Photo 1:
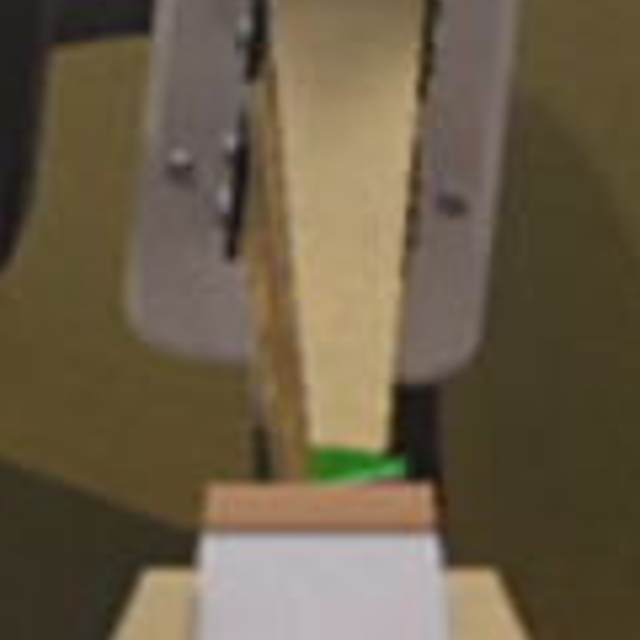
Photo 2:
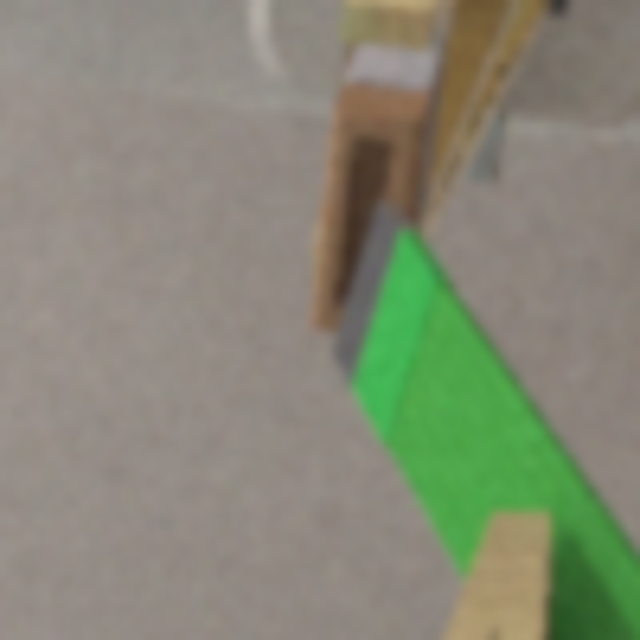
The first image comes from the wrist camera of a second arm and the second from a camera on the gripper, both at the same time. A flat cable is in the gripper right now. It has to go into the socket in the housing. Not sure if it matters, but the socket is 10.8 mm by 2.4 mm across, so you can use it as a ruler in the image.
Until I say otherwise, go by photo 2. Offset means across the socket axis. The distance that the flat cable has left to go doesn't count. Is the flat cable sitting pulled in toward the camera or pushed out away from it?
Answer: Pushed out away from the camera, 0.7 mm.

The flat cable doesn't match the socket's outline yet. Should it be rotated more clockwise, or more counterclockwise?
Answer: It should be rotated more counterclockwise.

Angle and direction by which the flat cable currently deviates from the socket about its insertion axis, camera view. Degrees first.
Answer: 11.5° clockwise

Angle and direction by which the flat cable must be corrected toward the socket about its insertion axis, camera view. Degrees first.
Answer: 11.5° counterclockwise

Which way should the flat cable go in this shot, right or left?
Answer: It should go left.

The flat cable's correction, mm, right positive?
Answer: -0.8 mm

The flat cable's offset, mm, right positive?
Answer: 0.8 mm

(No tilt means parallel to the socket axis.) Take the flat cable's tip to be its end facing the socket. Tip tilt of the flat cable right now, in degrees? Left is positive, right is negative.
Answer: +25.2°

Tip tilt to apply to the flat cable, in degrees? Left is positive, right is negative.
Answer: -25.2°

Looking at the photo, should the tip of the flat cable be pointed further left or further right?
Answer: It should be pointed further right.

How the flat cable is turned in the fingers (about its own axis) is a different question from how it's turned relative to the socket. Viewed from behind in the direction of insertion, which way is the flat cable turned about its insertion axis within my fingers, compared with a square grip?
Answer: Clockwise

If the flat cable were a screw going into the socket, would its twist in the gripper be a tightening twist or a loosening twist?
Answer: It would be a tightening twist of 19.2 degrees.
